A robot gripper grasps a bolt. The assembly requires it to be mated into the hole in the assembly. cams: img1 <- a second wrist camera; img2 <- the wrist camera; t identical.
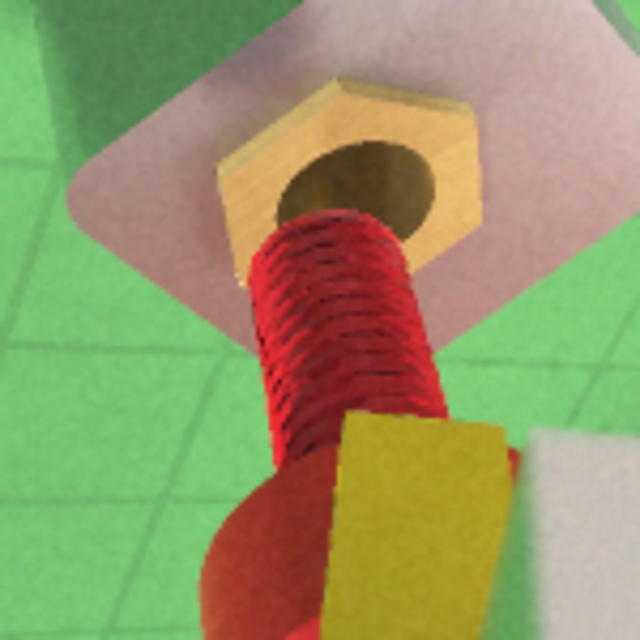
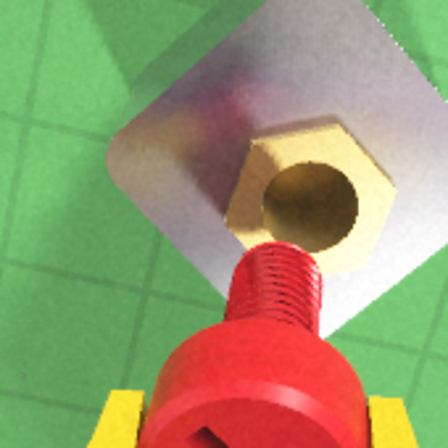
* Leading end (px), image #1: x=327, y=269
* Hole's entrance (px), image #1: x=357, y=204
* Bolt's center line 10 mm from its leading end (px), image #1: x=346, y=361
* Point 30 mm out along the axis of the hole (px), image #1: x=466, y=502
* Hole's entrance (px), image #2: x=310, y=208
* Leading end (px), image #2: x=277, y=279
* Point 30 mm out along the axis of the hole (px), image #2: x=327, y=296
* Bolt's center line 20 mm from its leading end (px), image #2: x=265, y=366
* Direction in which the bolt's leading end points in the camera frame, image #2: [0.10, -0.44, 0.89]
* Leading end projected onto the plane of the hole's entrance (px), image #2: x=274, y=247
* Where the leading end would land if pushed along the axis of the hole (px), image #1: x=292, y=167

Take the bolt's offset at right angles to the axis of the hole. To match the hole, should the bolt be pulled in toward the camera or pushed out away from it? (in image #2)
Pulled in

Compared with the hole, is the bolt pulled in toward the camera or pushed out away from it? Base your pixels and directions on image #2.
Pushed out

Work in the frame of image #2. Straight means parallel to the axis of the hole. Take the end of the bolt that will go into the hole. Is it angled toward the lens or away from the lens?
Toward the lens

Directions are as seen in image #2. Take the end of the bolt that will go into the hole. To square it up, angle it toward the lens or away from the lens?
Away from the lens

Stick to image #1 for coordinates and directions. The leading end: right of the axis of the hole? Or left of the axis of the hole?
Left
